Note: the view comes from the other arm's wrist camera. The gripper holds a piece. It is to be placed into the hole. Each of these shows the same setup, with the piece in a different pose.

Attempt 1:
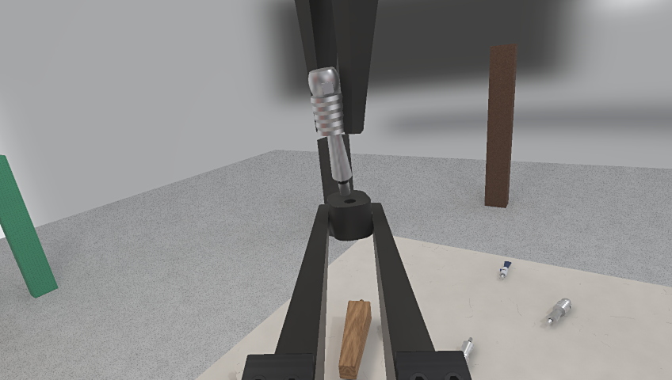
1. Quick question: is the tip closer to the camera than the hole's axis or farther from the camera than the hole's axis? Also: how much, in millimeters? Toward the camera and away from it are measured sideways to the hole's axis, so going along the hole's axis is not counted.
Farther, 9 mm
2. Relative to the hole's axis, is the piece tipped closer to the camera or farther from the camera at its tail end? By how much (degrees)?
Closer, 9°
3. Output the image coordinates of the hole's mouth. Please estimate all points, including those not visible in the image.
(349, 201)
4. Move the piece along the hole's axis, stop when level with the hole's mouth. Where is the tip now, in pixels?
(345, 194)
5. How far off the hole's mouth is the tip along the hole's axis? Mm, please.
1 mm

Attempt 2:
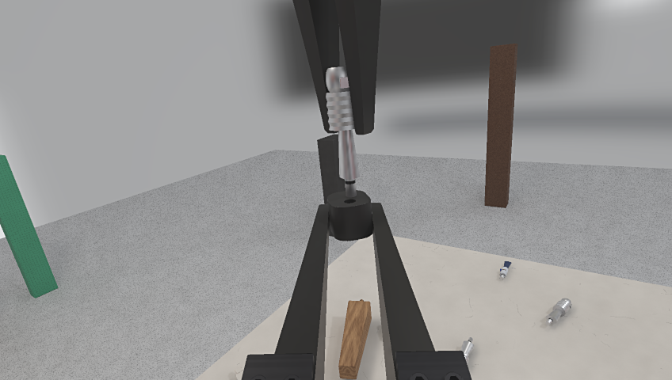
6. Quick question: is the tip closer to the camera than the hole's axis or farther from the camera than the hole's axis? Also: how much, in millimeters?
Farther, 7 mm
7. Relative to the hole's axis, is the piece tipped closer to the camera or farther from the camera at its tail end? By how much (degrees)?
0°
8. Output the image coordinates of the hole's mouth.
(349, 201)
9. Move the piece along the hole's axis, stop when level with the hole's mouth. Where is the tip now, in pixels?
(351, 196)
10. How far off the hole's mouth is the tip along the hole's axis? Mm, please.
0 mm

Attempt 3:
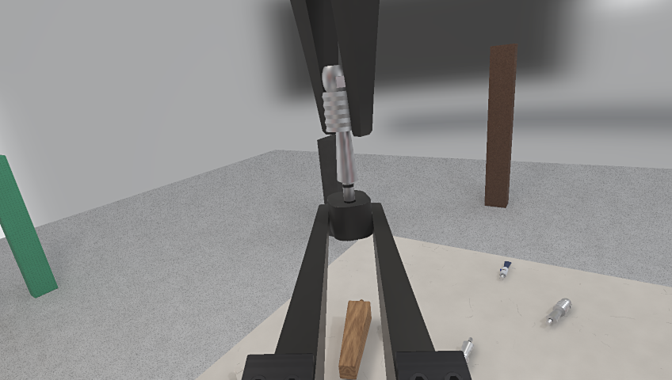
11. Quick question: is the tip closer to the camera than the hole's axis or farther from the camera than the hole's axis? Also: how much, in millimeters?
0 mm
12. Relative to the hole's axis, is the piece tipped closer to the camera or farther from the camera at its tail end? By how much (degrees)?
0°
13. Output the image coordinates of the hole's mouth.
(349, 201)
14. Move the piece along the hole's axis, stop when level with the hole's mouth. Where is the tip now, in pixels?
(349, 201)
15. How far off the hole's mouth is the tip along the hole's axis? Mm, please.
1 mm

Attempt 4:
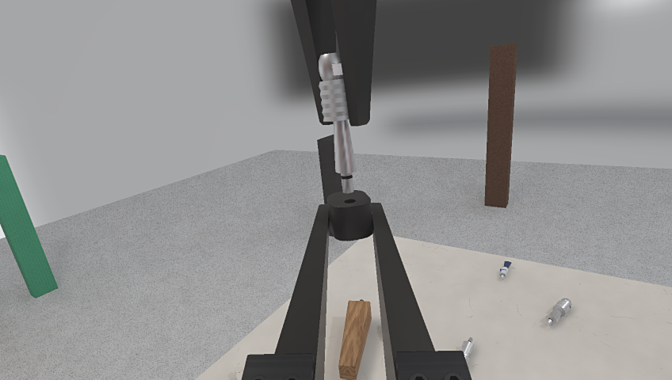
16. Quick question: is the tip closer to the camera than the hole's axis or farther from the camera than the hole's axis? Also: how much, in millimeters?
Closer, 2 mm
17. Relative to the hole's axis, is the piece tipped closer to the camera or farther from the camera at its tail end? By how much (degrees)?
Farther, 2°
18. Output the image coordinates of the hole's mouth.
(349, 201)
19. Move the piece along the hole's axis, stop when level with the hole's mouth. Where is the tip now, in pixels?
(349, 202)
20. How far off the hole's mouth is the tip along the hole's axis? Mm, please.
5 mm

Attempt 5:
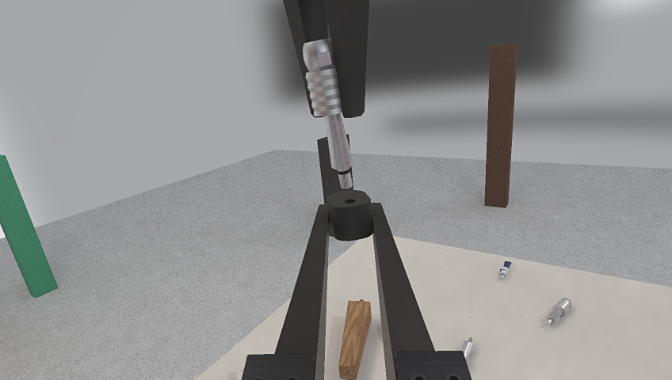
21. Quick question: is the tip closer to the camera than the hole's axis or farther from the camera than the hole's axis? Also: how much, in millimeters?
Closer, 9 mm
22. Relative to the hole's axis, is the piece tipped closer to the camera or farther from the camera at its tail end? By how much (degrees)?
Closer, 5°
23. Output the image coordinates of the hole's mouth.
(349, 201)
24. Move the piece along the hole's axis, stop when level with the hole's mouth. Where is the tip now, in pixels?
(348, 208)
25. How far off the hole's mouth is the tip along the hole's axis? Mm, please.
10 mm
